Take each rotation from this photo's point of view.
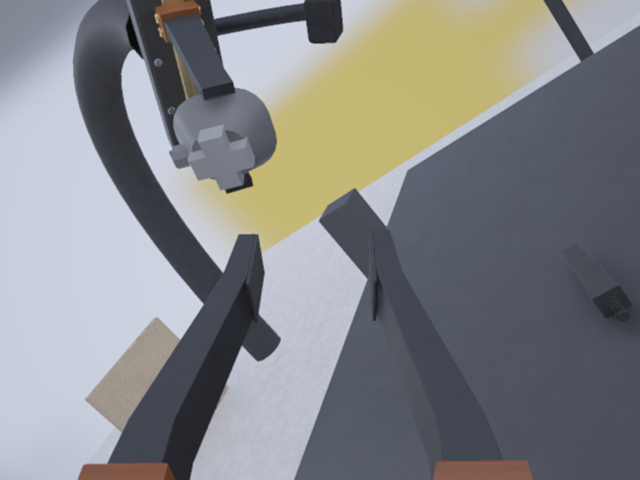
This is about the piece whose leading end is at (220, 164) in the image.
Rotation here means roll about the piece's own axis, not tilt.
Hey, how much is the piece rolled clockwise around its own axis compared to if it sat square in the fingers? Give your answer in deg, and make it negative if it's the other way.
-10

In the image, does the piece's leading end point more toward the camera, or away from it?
Toward
